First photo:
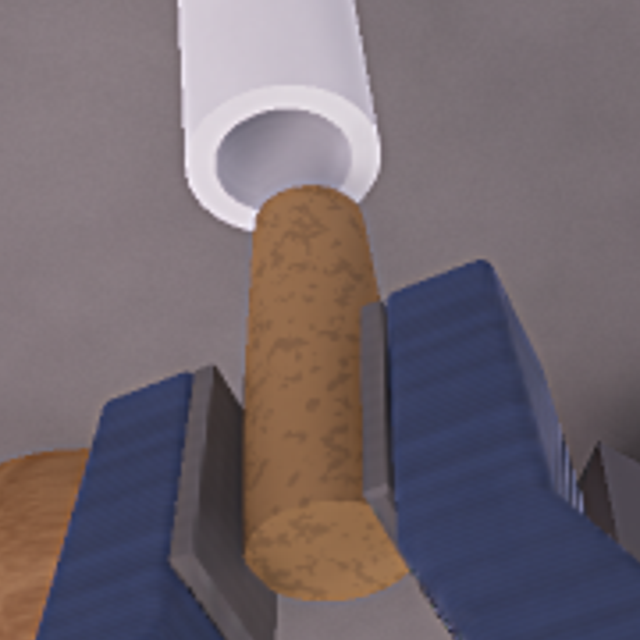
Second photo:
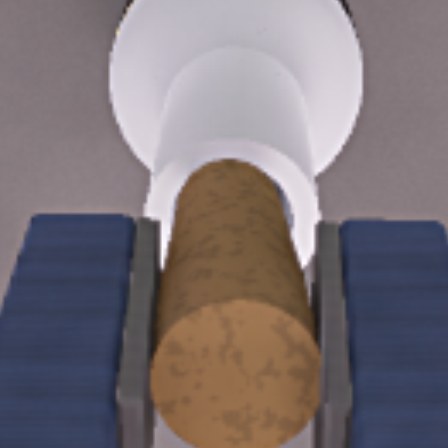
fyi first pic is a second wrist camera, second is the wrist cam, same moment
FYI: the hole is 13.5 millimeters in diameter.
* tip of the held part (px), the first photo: [308, 226]
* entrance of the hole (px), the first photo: [283, 162]
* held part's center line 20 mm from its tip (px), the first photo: [320, 383]
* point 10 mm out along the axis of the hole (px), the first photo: [291, 233]
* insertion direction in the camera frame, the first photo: [-0.09, -0.71, 0.69]
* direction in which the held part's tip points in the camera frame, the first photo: [-0.06, -0.72, 0.69]
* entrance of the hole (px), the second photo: [231, 222]
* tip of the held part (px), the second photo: [228, 207]
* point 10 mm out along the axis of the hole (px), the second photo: [230, 258]
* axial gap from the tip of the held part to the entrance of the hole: 5.7 mm
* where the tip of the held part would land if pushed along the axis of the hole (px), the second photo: [229, 188]
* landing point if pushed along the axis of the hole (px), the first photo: [303, 186]
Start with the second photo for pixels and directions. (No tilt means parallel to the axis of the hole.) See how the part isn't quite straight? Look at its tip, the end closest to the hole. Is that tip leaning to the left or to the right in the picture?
Left
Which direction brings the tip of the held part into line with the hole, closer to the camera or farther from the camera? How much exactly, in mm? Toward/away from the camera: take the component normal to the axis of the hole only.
3.9 mm farther
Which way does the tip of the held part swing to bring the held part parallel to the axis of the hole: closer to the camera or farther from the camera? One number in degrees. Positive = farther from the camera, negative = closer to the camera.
1
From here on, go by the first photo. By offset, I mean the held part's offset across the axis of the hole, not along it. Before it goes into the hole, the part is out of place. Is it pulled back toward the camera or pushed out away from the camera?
Pushed out
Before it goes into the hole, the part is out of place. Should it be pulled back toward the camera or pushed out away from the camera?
Pulled back
